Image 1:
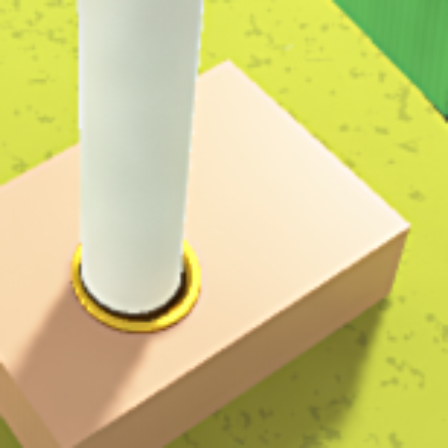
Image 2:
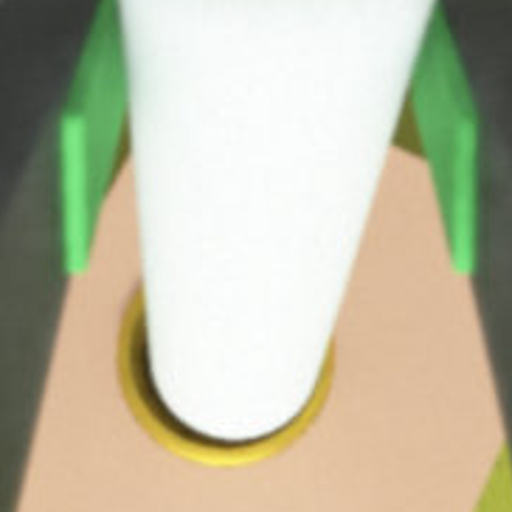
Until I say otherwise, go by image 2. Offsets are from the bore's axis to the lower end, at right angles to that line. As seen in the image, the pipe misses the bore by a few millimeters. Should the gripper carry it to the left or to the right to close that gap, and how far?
To the left, 1.1 mm
